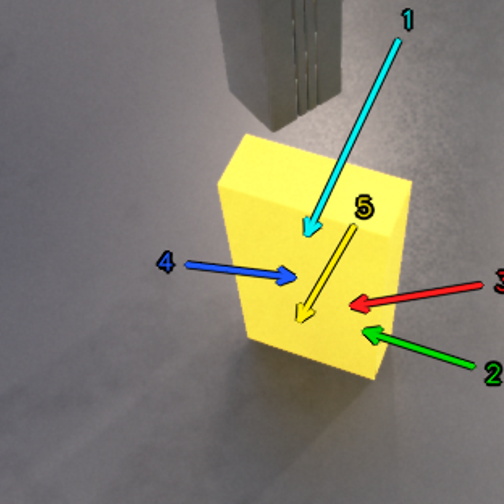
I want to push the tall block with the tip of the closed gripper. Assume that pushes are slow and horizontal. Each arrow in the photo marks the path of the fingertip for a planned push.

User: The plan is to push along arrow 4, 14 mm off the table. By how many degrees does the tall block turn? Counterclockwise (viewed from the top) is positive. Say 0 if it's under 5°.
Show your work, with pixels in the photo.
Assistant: The push goes from (187, 264) to (292, 277).
In the photo, it goes mostly right.
The center of mass is at (317, 271). Projected to the push's height, it's at (318, 310).
The push's line passes above the center of mass.
Pushing right, above the center of mass, turns it clockwise.
Answer: -33
